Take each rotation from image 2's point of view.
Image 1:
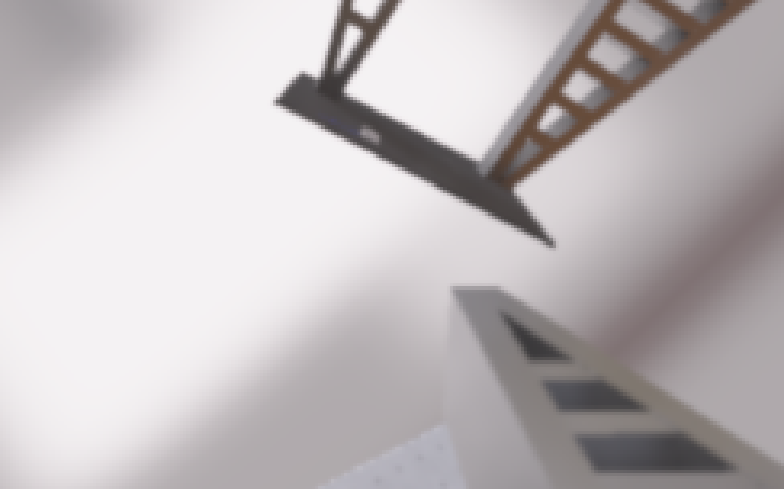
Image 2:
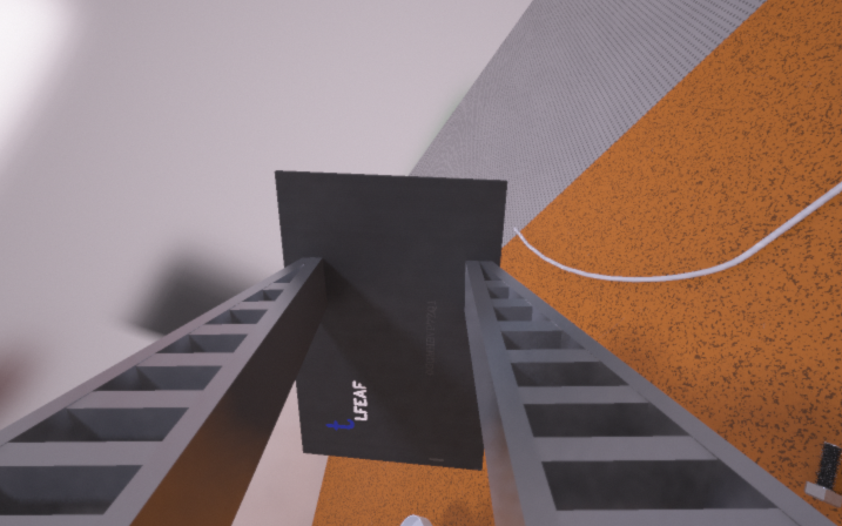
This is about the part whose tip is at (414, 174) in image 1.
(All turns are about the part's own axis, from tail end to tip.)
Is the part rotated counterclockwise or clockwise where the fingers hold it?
clockwise
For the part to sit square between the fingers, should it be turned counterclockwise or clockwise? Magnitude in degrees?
5.4° counterclockwise
